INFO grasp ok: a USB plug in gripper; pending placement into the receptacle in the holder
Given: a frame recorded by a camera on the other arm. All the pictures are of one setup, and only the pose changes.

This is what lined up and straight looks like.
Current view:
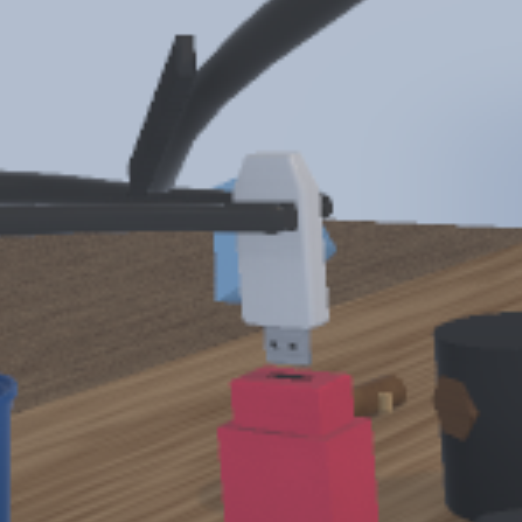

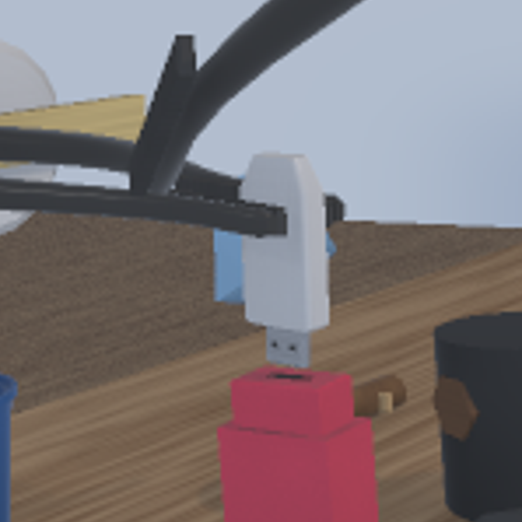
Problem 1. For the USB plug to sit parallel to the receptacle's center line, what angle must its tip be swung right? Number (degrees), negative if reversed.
+2
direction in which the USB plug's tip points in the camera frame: [0.08, 0.99, 0.14]

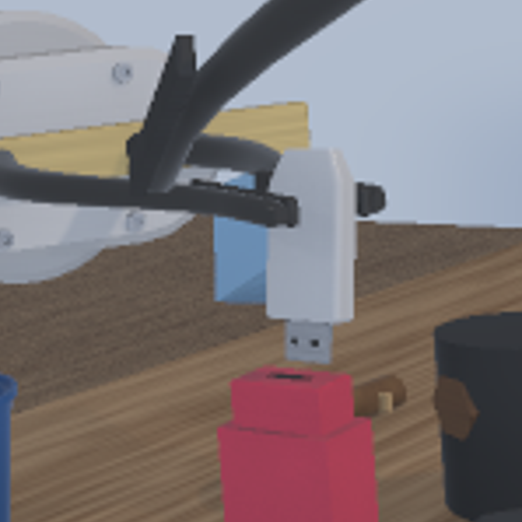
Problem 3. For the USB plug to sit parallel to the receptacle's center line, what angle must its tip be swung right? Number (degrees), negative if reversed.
+6
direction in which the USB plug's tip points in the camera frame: [-0.03, 1.00, -0.01]

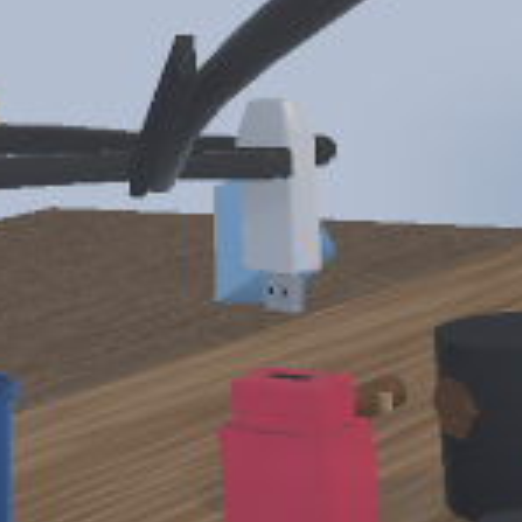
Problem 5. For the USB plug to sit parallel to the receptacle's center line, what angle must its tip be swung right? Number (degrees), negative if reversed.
+1
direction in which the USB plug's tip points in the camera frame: [0.07, 1.00, 0.07]

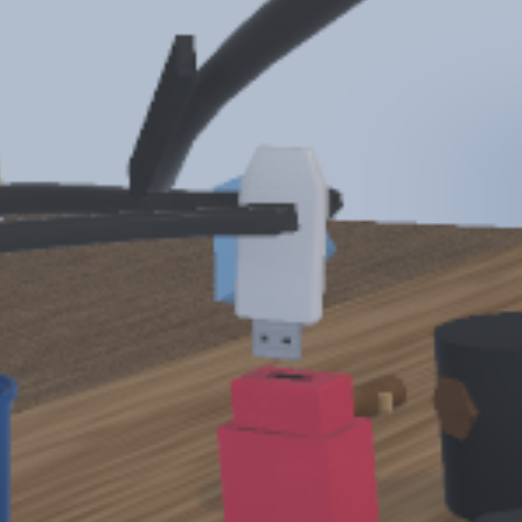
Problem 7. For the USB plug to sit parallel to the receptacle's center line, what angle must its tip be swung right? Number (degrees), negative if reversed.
+7
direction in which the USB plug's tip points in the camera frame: [-0.02, 0.99, 0.11]

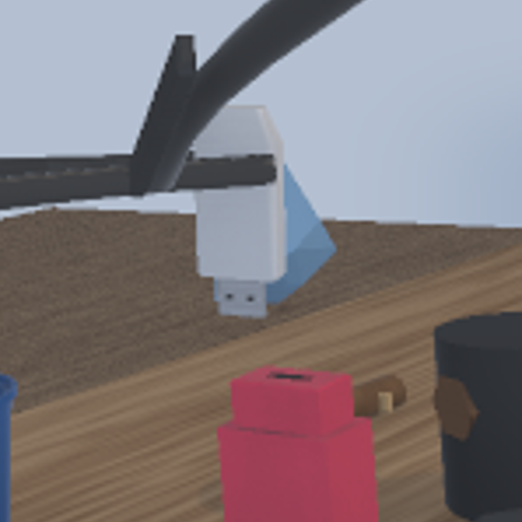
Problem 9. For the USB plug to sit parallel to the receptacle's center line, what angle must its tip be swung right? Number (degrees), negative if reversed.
+3
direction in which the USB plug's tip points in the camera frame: [0.07, 0.98, 0.20]

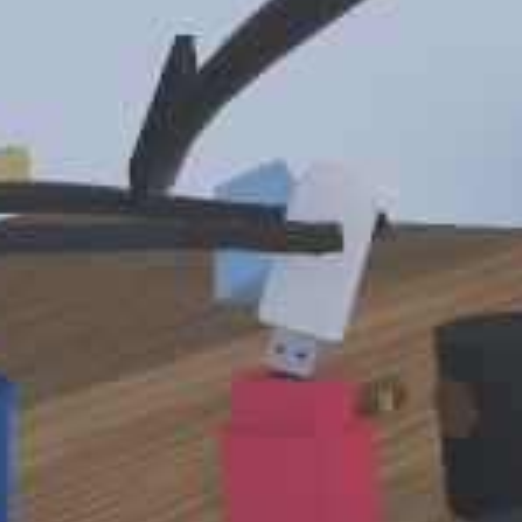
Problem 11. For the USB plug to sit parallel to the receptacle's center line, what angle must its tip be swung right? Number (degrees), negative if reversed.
+20
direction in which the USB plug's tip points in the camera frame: [-0.27, 0.96, -0.01]

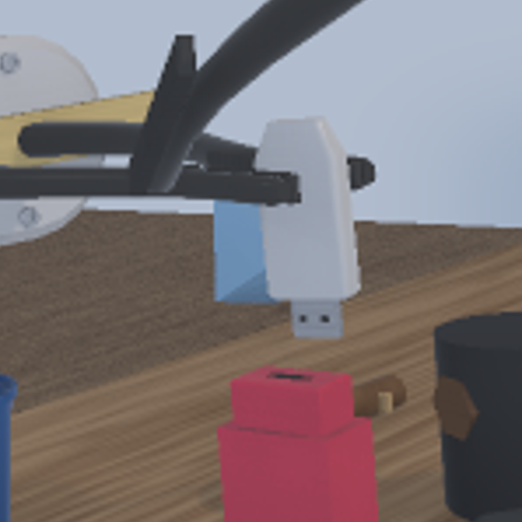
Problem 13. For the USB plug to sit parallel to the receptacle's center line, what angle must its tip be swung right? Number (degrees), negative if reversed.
-2
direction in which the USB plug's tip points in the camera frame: [0.13, 0.99, 0.11]
